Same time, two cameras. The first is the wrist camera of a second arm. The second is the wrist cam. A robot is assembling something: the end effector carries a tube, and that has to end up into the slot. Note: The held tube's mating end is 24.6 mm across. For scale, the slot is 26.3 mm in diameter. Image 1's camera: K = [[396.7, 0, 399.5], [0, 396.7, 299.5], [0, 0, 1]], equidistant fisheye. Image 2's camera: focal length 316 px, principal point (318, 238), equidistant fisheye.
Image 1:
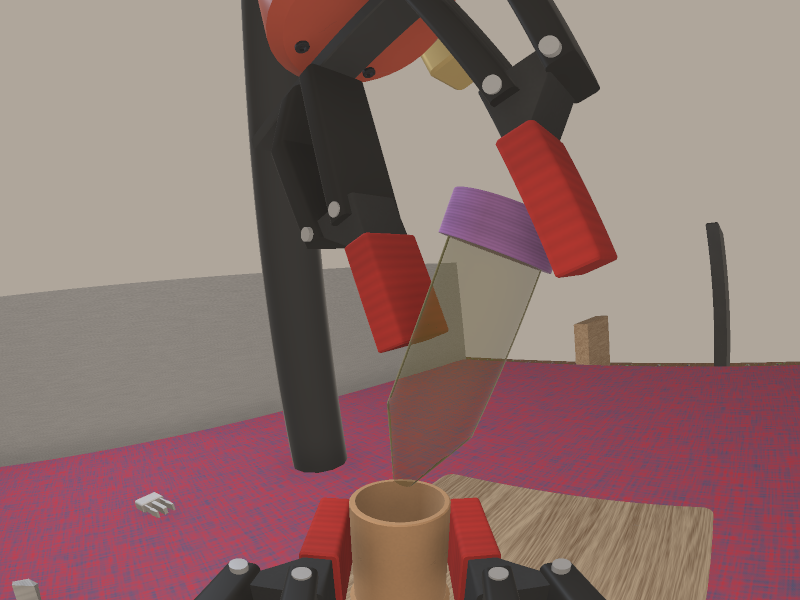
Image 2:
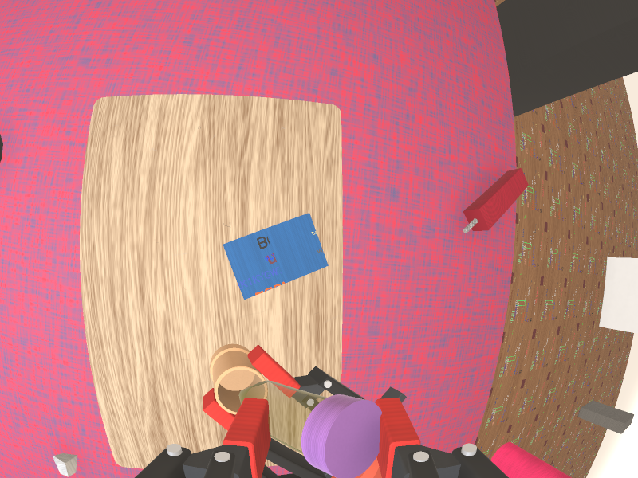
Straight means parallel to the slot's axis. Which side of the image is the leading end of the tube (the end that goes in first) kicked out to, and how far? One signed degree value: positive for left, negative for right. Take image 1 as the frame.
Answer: 19°
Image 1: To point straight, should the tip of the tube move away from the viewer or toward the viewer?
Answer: toward
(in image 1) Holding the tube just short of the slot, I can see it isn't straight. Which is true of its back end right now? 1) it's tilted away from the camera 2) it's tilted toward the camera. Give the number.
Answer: 2
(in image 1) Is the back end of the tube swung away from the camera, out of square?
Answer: No
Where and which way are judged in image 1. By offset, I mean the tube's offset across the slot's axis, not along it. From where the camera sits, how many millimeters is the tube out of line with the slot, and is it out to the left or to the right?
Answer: 1.0 mm, to the right
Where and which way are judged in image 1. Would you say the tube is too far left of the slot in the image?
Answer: No
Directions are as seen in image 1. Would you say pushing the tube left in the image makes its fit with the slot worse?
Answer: No
